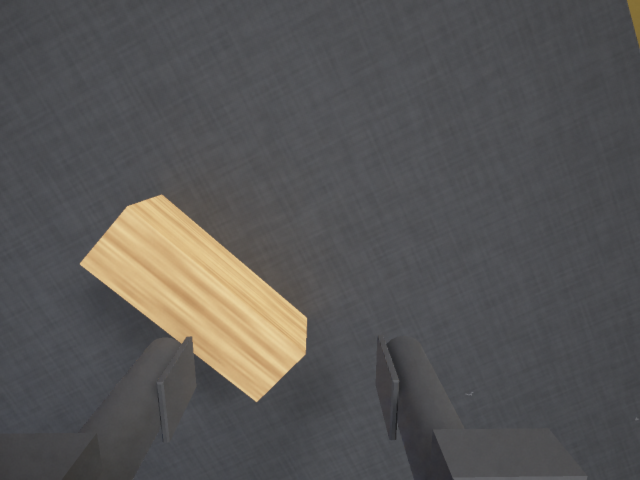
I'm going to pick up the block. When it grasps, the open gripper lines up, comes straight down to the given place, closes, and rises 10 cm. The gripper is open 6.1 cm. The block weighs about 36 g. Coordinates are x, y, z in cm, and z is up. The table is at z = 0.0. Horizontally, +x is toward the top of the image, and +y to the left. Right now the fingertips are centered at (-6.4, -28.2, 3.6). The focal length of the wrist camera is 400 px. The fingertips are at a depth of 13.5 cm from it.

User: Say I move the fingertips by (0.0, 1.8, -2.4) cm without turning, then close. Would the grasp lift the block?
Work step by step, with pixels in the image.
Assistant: Open fingertips: (166, 329) and (321, 328)
Their height above the table: 1.2 cm
Way in: clear.
The fingers overlap it by 1.8 cm from their tips.
Width at the pads: 4.8 cm
Once gripped, the pads press on it about 5° from head-on.
Weight: about 36 g
Center of mass: (207, 294), 2.1 cm horizontally from the middle of where it's gripped
The pads can hold that.
Answer: Yes
